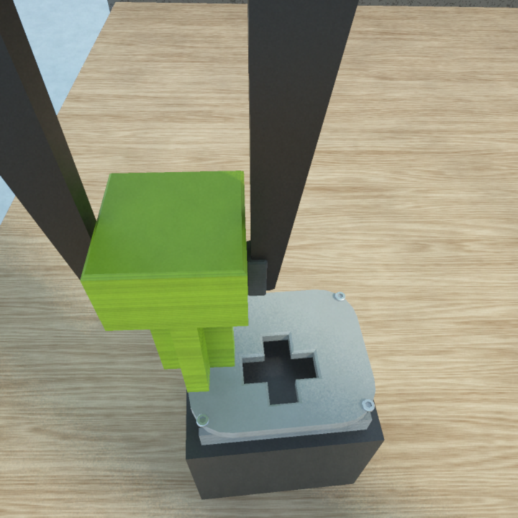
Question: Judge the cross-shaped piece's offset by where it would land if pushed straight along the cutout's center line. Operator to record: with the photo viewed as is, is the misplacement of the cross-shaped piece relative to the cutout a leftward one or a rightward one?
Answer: Leftward

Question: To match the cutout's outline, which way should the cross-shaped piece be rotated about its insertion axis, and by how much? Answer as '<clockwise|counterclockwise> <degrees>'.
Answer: counterclockwise 3

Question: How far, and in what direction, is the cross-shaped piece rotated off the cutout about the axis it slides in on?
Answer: 3 degrees clockwise

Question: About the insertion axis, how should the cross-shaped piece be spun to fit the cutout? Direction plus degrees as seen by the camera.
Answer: CCW 3°
